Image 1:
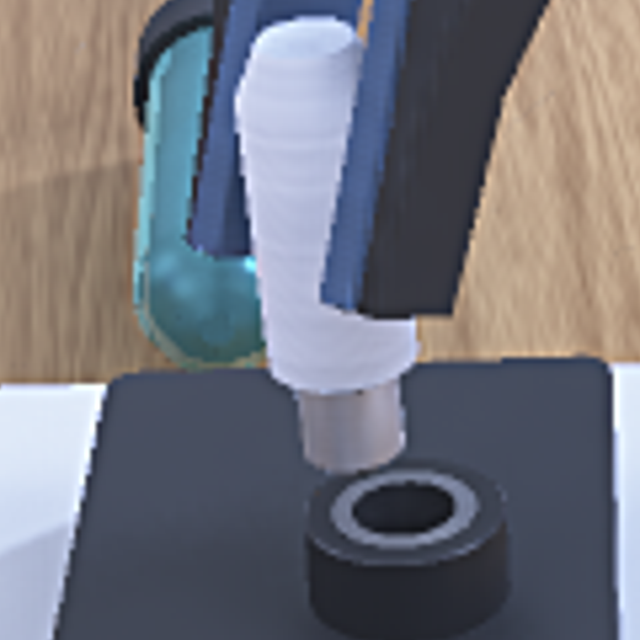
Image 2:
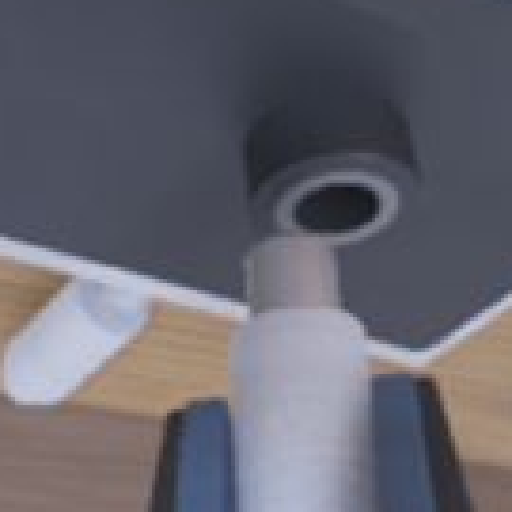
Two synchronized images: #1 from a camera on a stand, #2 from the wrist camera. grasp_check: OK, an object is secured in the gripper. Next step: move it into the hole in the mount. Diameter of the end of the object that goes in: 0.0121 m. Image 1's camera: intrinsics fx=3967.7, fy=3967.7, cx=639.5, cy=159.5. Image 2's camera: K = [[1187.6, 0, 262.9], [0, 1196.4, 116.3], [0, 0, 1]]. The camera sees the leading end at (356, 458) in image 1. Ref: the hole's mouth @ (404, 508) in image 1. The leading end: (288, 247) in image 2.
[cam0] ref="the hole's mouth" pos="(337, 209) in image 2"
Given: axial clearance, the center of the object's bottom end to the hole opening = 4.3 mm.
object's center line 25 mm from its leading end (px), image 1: (333, 273)
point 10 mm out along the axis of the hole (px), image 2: (347, 271)
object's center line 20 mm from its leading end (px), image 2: (300, 383)
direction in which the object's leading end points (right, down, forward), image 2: [-0.07, -0.79, 0.61]
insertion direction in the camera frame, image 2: [-0.10, -0.77, 0.63]
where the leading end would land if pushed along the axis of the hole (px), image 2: (284, 221)
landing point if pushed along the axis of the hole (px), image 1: (358, 489)
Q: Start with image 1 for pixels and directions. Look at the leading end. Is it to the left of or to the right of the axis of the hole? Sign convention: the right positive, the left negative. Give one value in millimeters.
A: -5.3
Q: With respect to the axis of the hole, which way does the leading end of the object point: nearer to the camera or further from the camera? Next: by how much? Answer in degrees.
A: 1° nearer
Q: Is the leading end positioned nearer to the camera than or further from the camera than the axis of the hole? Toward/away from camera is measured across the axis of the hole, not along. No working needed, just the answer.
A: further
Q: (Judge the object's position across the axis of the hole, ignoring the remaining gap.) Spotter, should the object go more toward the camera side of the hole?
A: Yes
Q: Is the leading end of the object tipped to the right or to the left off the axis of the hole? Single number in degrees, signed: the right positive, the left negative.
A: 2
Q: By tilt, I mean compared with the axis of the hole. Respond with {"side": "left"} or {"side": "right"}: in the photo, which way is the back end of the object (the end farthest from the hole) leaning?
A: {"side": "left"}
